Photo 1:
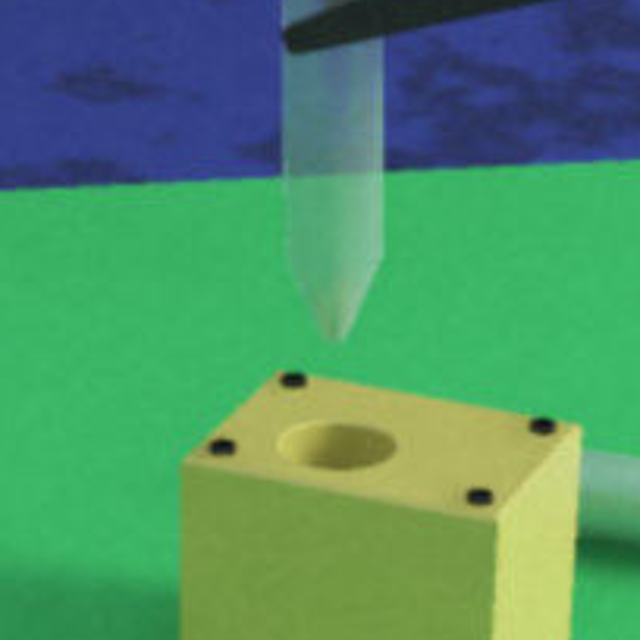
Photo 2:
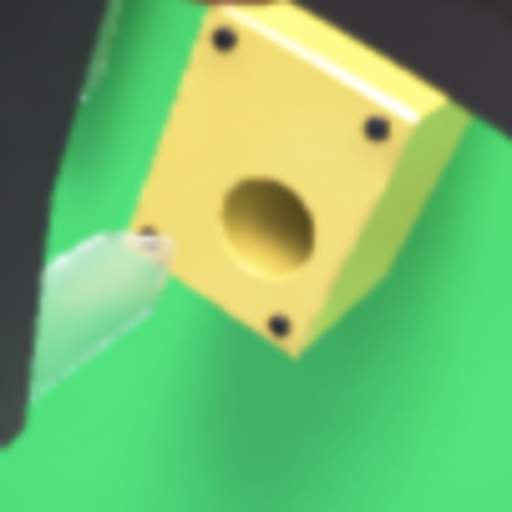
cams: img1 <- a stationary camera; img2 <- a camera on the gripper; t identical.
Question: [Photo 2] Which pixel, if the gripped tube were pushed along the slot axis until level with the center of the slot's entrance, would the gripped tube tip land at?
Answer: [207, 219]
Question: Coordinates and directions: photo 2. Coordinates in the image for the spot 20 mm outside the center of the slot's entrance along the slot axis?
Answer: [212, 265]
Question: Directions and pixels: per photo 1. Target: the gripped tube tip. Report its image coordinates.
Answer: [333, 337]
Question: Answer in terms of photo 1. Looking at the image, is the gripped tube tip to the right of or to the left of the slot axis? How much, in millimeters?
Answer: 1.2 mm left
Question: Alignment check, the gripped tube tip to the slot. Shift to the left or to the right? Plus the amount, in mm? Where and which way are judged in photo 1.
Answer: 1.2 mm right
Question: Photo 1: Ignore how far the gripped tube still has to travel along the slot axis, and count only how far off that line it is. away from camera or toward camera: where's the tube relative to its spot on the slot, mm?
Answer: away from camera, 12.9 mm
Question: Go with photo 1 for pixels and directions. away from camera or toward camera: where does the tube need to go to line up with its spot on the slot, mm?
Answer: toward camera, 12.9 mm
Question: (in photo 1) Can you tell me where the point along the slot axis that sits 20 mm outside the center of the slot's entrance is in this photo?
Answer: [340, 339]
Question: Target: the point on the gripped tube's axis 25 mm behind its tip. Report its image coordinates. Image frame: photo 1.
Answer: [332, 202]
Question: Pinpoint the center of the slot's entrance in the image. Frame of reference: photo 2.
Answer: [266, 228]
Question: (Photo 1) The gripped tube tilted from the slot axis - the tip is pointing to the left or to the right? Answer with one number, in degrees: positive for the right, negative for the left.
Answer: +2
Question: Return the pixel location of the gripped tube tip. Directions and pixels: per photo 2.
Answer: [166, 245]
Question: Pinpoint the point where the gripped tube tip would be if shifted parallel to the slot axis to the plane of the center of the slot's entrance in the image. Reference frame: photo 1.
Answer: [331, 414]
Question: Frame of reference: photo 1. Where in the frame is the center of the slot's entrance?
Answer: [337, 444]
